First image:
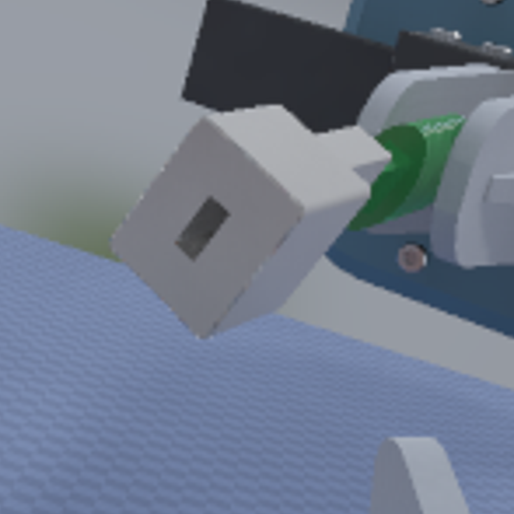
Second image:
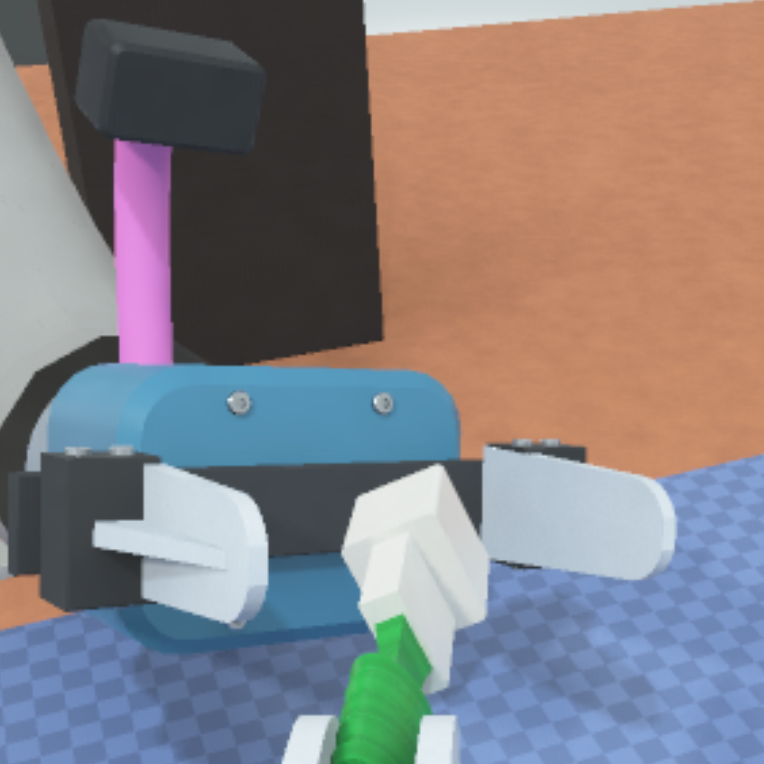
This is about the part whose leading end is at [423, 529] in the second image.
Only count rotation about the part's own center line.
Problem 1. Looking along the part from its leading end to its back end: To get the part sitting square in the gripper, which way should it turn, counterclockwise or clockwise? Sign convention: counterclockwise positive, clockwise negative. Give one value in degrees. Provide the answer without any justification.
23.6
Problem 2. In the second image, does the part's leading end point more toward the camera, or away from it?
Away
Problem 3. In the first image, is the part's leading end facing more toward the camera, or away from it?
Toward
